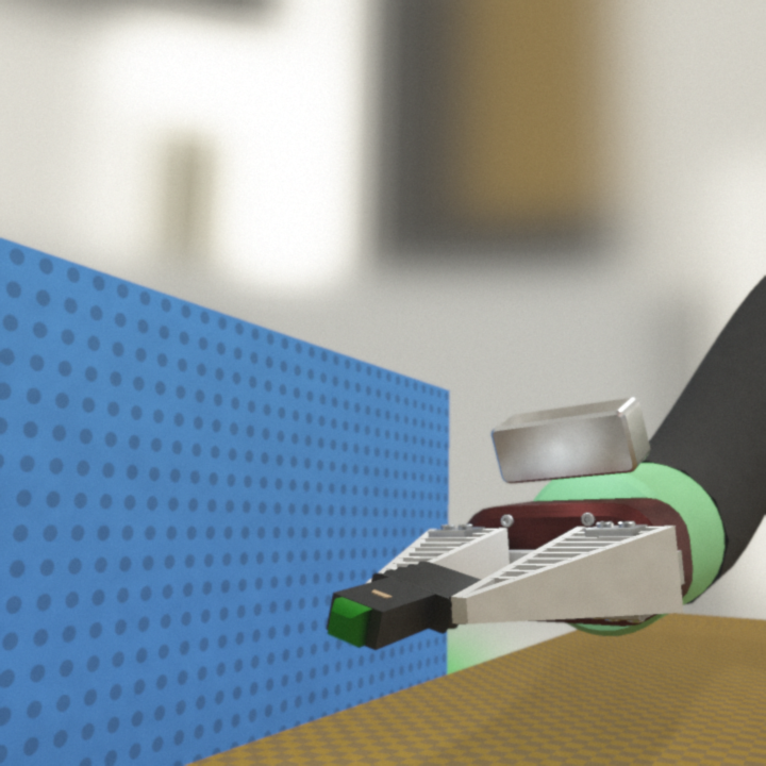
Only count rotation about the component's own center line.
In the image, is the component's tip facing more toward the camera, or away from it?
toward
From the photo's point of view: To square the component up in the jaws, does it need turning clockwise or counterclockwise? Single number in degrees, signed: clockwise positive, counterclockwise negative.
-17
